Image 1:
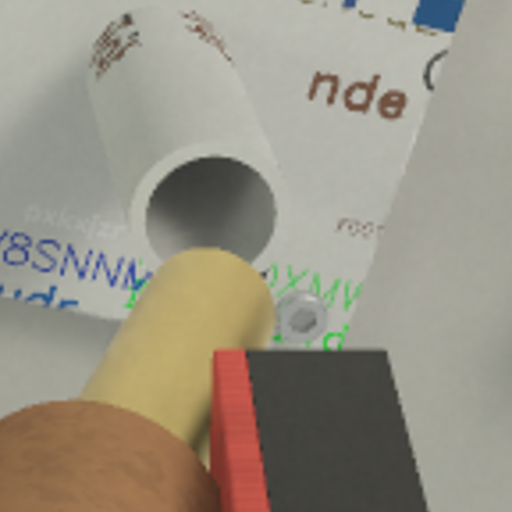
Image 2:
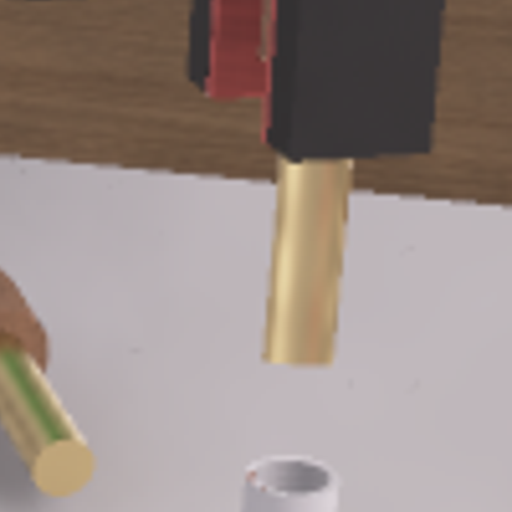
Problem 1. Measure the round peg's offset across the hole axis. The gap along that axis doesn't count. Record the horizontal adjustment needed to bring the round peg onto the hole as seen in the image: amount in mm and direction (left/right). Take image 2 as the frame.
1.2 mm right
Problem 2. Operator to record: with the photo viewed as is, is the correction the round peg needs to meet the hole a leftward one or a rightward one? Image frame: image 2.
Rightward
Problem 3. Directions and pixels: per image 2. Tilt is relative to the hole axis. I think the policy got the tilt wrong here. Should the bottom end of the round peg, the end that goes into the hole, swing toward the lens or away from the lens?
away
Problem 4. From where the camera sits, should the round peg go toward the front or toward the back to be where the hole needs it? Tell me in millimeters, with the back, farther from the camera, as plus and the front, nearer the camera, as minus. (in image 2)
-2.5 mm
